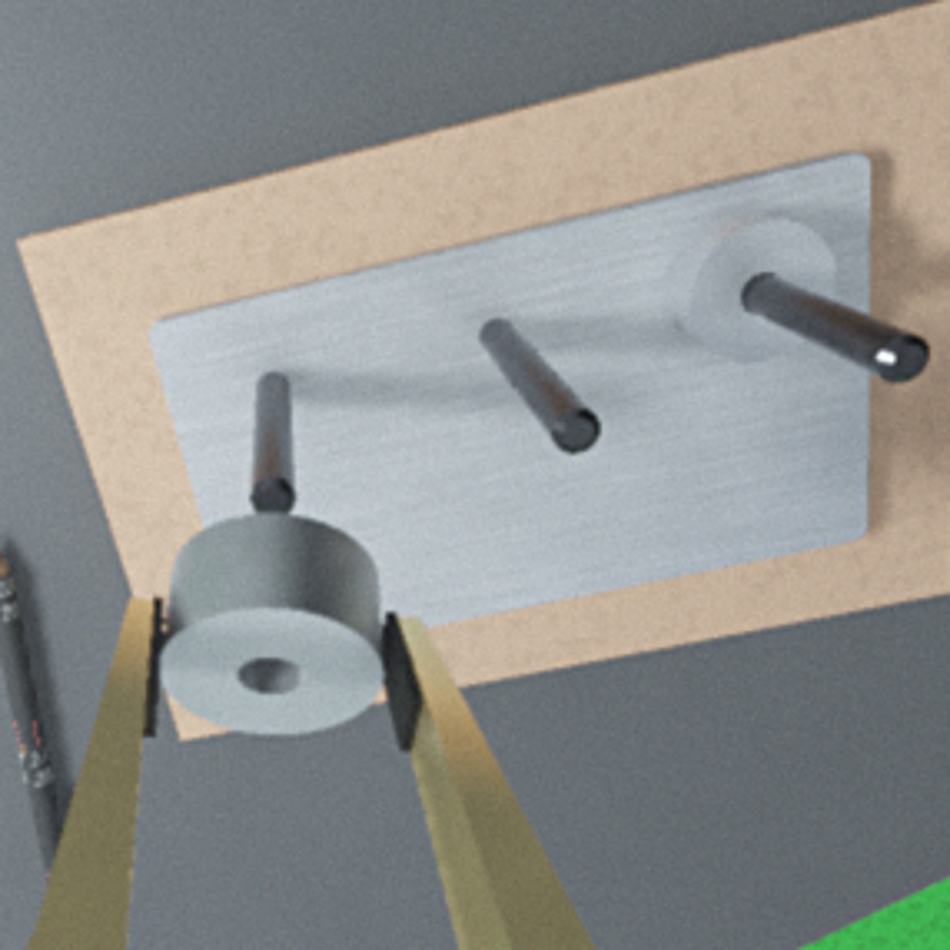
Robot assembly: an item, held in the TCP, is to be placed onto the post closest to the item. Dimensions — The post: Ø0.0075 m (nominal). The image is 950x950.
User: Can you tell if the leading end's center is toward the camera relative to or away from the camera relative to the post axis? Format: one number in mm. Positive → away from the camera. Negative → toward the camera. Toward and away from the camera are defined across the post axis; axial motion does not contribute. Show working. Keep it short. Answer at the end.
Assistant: Leading end at (274, 581), post at (273, 501)
Gap along the axis ≈ 31.3 mm
Pushed straight on, it lands at (274, 491)
Its miss has a component of 10.0 px toward the camera
Scale that way ≈ 5.9 px/mm
Offset = 10.0 / 5.9 = 1.7 mm
Answer: -1.7
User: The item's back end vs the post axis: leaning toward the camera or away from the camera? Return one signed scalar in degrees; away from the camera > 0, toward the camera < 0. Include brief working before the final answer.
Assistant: If it were straight, the item would be seen about 27° from end-on
It's seen about 51° from end-on
Its back end leans 51 - 27 = 24° away from the camera, so its leading end points toward the camera
Answer: +24
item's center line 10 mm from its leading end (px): (272, 644)
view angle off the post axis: 22 degrees
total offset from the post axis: 1.7 mm
